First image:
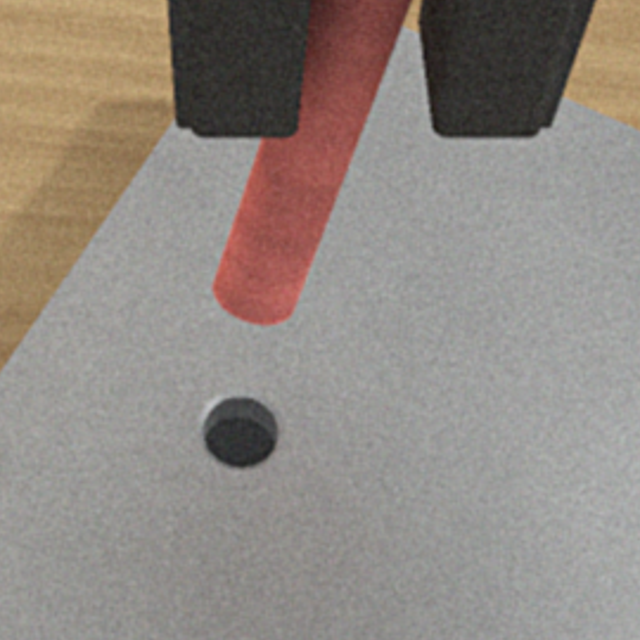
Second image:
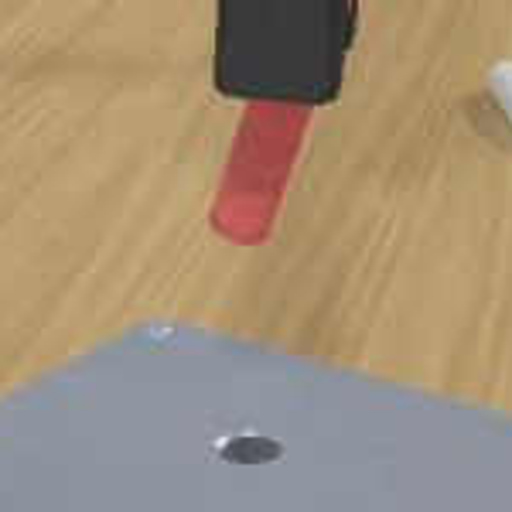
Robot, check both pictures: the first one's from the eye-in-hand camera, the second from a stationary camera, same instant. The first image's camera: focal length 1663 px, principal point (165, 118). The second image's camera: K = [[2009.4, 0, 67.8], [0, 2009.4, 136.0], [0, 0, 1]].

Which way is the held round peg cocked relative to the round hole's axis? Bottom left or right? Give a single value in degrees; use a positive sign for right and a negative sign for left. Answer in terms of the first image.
-11.1
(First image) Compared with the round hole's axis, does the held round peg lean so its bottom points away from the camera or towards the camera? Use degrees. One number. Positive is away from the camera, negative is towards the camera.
-21.5
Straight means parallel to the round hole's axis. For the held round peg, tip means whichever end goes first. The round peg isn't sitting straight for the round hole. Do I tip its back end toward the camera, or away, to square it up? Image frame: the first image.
Toward
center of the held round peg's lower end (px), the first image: (253, 295)
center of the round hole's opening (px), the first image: (241, 429)
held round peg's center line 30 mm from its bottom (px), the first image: (340, 54)
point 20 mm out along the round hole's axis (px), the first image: (247, 355)
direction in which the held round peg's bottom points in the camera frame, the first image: [-0.23, 0.79, 0.57]
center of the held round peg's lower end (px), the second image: (239, 225)
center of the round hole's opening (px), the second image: (250, 446)
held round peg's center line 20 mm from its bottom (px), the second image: (278, 109)
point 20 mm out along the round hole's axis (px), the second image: (243, 318)
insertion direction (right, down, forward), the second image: [0.07, 0.95, 0.31]
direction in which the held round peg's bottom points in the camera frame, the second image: [-0.21, 0.79, 0.58]
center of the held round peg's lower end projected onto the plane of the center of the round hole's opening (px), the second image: (250, 446)
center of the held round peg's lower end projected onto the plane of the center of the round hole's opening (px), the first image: (241, 429)
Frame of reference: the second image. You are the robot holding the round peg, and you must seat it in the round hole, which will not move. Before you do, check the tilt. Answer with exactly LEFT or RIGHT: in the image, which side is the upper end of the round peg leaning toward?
RIGHT
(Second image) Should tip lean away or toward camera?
toward
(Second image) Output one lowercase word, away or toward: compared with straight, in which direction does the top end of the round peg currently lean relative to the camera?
toward
